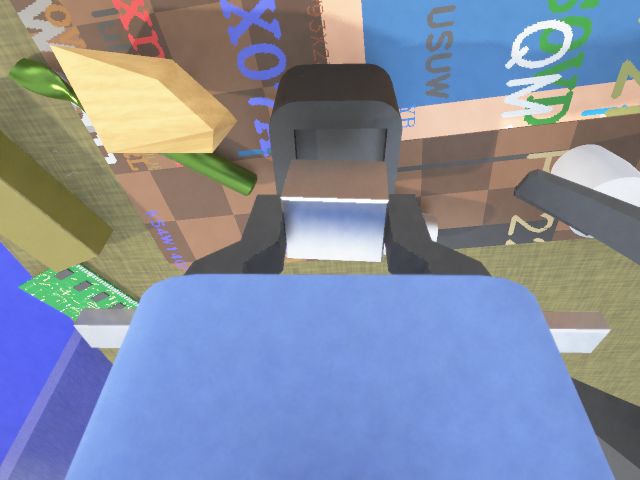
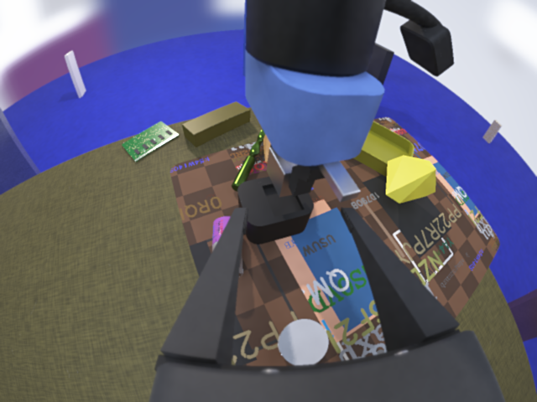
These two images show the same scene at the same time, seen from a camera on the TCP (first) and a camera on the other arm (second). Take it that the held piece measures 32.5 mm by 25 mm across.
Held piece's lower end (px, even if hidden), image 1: (338, 190)
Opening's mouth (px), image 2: (282, 197)
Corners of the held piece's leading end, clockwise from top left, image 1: (293, 160), (383, 162), (378, 217), (297, 215)
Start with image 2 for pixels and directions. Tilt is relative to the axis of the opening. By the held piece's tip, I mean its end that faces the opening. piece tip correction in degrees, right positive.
2
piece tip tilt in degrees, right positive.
-2
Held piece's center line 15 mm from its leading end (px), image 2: (289, 167)
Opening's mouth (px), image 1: (340, 160)
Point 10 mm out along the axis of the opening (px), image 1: (340, 175)
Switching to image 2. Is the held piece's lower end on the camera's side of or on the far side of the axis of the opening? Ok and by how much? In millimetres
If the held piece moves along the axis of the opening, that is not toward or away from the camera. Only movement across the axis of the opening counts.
Far side, 1 mm
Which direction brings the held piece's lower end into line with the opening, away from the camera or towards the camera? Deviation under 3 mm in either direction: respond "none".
none
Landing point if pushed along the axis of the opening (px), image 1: (337, 158)
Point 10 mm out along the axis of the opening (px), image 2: (284, 190)
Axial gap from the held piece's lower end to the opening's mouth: 21 mm
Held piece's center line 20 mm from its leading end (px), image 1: (334, 223)
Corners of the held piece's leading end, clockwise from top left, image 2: (266, 170), (292, 167), (306, 192), (279, 197)
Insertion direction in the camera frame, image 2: [-0.07, 0.59, 0.80]
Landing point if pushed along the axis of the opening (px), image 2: (283, 196)
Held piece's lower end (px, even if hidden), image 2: (286, 180)
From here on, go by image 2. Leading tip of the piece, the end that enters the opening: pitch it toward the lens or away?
Away
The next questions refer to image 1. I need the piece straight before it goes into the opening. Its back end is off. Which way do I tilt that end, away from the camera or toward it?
Away from the camera.
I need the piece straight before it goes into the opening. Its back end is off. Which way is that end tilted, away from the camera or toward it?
Toward the camera.
